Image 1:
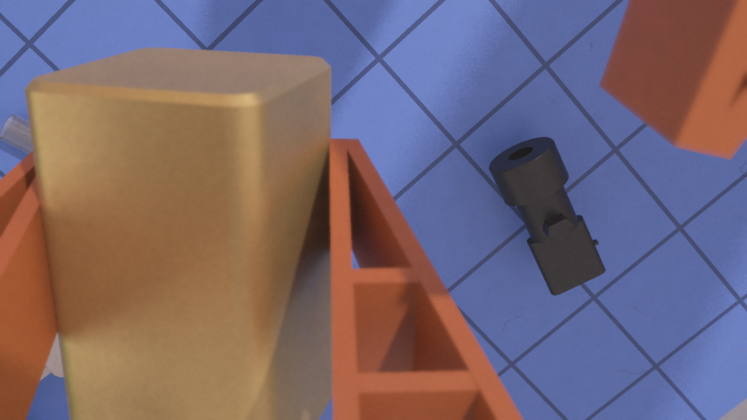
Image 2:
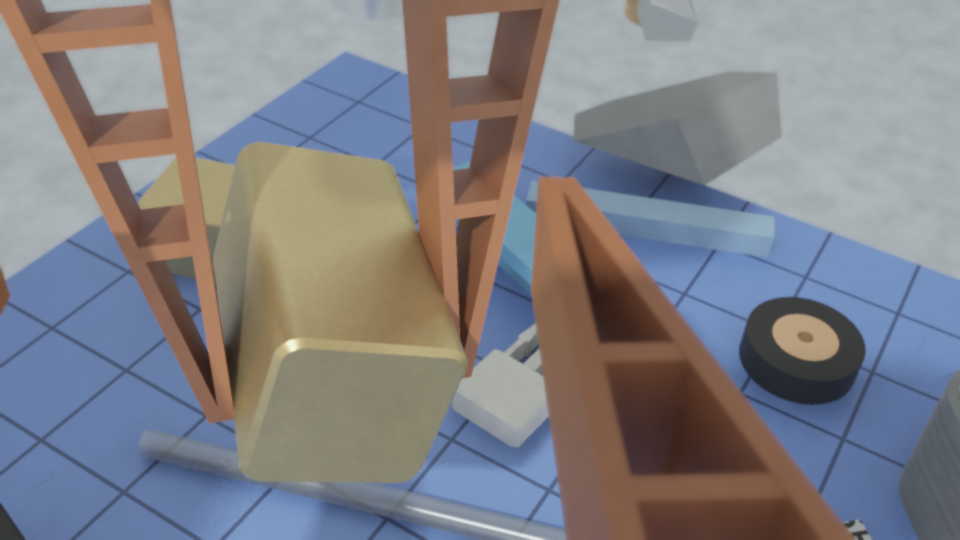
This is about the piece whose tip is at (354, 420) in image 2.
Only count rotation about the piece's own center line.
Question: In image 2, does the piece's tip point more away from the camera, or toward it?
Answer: toward
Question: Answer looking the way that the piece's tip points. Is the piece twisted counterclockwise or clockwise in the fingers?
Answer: counterclockwise
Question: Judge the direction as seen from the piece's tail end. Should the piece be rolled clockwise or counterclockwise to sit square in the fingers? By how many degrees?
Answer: clockwise, 17.6°
